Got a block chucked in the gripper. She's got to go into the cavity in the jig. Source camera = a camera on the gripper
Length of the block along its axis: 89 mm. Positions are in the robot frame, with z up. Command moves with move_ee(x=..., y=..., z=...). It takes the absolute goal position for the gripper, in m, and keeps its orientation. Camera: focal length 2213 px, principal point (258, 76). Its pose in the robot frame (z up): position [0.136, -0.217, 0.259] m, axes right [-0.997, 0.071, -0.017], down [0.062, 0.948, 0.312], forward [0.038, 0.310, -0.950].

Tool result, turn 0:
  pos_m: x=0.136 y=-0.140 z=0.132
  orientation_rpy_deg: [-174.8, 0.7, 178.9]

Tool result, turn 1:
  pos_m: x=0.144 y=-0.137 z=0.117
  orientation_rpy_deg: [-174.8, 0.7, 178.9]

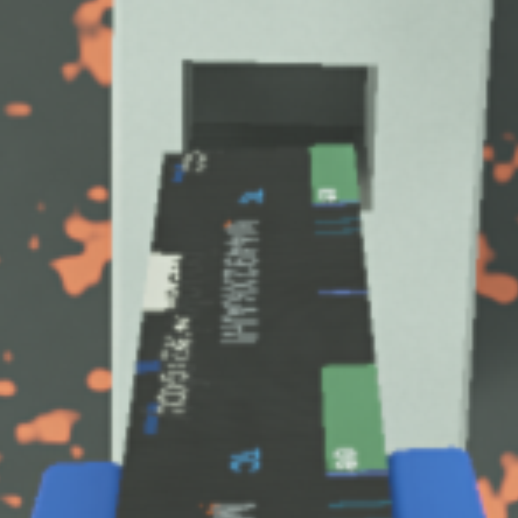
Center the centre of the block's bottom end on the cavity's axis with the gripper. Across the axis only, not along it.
move_ee(x=0.143, y=-0.137, z=0.117)

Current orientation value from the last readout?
[-174.8, 0.7, 178.9]

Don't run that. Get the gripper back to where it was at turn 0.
move_ee(x=0.136, y=-0.140, z=0.132)

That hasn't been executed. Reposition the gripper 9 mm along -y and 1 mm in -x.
move_ee(x=0.143, y=-0.146, z=0.117)
